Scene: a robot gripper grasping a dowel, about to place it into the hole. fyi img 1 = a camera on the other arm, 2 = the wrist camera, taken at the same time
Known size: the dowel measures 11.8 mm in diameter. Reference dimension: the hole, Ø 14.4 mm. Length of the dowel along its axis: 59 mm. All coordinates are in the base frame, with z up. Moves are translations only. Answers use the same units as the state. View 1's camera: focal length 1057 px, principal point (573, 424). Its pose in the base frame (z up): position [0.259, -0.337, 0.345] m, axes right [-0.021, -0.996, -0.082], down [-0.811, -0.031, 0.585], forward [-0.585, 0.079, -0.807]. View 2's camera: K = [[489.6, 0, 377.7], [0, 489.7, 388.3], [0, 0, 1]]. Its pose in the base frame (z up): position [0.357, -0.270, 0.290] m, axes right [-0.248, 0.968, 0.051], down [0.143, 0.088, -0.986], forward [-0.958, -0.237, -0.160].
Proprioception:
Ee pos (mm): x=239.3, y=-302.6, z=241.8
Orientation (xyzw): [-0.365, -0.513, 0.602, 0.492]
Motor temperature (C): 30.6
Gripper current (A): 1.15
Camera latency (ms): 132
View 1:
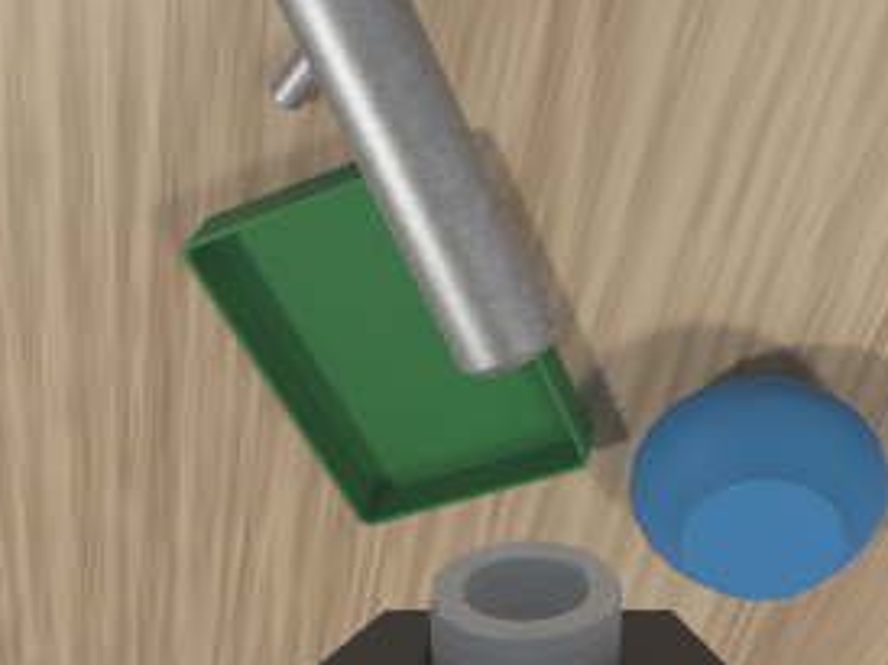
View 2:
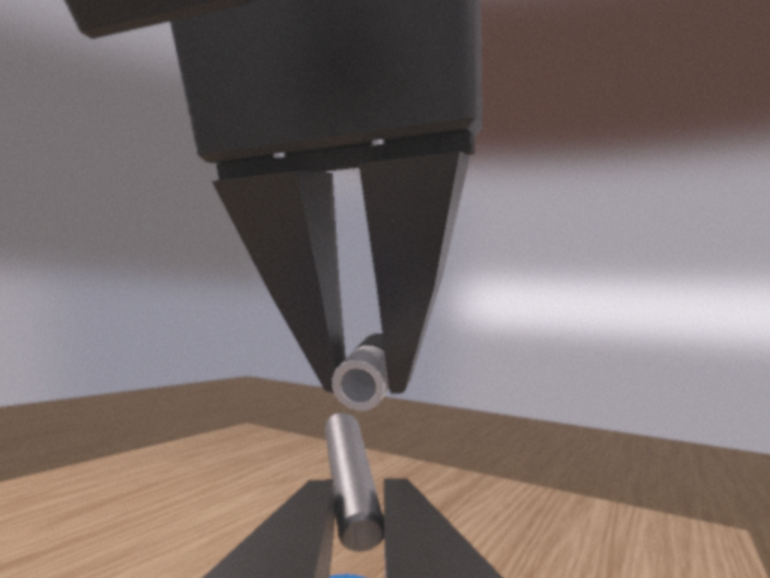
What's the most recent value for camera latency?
132 ms
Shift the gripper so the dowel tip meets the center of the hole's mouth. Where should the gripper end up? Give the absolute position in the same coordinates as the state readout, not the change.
x=216.4, y=-304.1, z=252.8
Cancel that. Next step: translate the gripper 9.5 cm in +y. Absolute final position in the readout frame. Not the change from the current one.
x=239.3, y=-207.6, z=241.8
